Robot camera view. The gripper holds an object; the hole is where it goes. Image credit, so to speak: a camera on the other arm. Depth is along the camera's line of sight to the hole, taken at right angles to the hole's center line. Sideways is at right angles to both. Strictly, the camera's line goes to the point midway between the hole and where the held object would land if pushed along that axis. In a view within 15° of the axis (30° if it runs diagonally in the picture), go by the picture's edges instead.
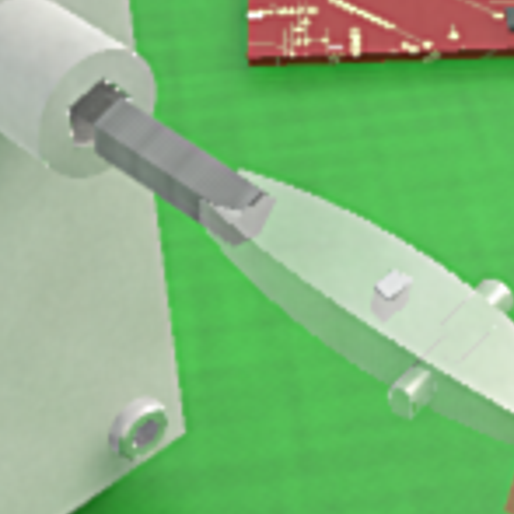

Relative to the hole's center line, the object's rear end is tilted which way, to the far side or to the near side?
far side

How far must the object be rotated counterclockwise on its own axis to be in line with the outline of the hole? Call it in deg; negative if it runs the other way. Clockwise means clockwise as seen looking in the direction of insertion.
0

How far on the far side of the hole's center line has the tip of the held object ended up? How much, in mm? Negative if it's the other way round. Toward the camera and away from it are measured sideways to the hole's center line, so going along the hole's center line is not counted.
0

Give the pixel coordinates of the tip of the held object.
[112, 124]

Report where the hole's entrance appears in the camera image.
[99, 114]

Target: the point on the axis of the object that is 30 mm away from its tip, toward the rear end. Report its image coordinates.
[450, 349]

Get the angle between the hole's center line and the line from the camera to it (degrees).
46 degrees

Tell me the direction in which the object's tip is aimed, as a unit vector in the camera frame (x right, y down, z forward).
[-0.80, -0.49, 0.33]

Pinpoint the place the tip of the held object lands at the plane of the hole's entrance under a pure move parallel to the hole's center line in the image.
[98, 115]

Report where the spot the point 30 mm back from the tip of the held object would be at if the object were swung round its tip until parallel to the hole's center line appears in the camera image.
[416, 326]

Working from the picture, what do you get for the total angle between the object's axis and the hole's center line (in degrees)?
13 degrees
